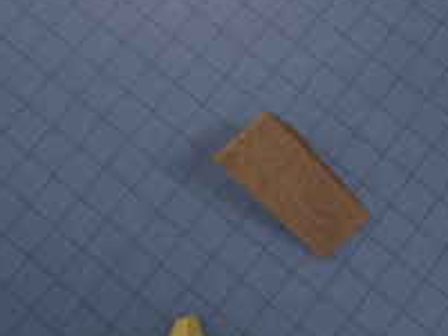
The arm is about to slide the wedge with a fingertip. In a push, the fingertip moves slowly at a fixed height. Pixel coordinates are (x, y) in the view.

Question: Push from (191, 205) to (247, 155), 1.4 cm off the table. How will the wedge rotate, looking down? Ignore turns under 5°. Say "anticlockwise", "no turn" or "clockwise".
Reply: clockwise
